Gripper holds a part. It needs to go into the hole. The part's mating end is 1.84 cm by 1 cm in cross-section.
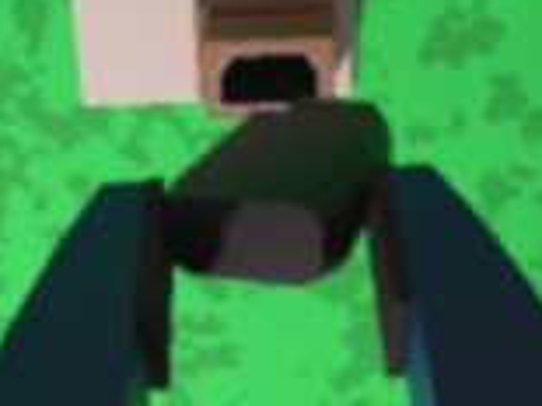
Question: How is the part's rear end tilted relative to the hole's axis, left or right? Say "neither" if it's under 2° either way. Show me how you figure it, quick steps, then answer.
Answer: Tip at [336, 126]
30 mm back along its center line: [286, 187]
If it were straight, that would be at [357, 216]
The difference has a component of 65.1 px left
At about 7.16 px/mm, that's 65.1 / 7.16 = 9.1 mm
Its rear end leans asin(9.1 / 30) = 18° that way, so its tip points right
=> left
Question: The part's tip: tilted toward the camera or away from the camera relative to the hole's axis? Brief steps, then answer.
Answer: Tip at [336, 126]
30 mm back along its center line: [286, 187]
If it were straight, that would be at [357, 216]
The difference has a component of 34.0 px toward the camera
At about 6.21 px/mm, that's 34.0 / 6.21 = 5.5 mm
Its rear end leans asin(5.5 / 30) = 11° that way, so its tip points away from the camera
=> away
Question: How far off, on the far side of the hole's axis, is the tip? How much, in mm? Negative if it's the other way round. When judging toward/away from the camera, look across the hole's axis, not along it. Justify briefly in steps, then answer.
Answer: Tip at [336, 126], hole at [269, 79]
Gap along the axis ≈ 18.0 mm
Pushed straight in, it lands at [326, 85]
Its miss has a component of 16.0 px away from the camera
Scale that way ≈ 5.03 px/mm
Offset = 16.0 / 5.03 = 3.2 mm
=> 3.2
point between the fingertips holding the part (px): [268, 209]
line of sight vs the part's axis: 21°
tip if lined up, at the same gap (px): [273, 120]
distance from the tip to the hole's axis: 10.6 mm
